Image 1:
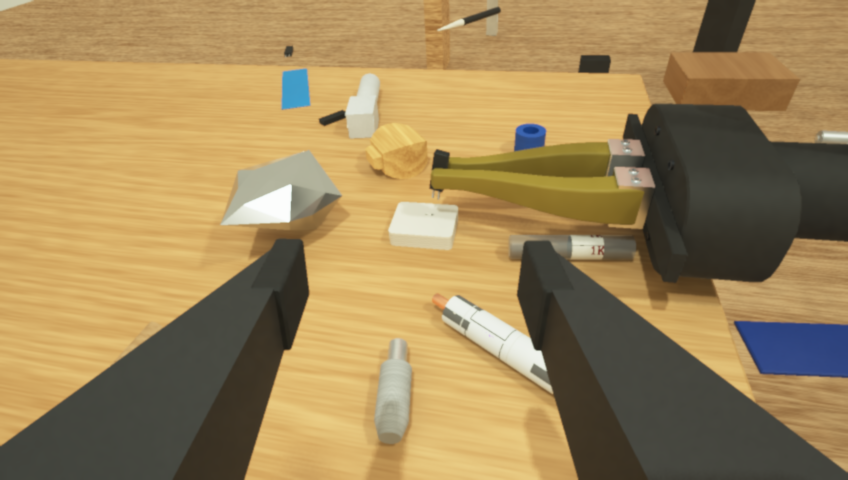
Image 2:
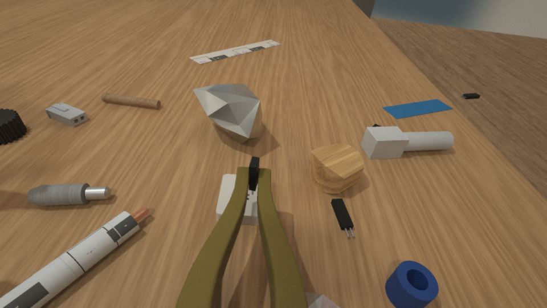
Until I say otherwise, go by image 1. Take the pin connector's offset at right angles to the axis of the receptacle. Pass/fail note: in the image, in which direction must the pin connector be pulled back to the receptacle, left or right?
Left
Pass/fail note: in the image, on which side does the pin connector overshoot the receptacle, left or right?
Right
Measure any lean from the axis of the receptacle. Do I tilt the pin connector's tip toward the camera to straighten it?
Yes.
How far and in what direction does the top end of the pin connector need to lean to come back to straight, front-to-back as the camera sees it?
3° away from the camera
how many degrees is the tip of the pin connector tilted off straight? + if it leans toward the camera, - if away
-3°
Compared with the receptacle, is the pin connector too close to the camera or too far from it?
Too far
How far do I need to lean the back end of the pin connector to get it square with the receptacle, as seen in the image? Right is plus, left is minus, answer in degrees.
-9°
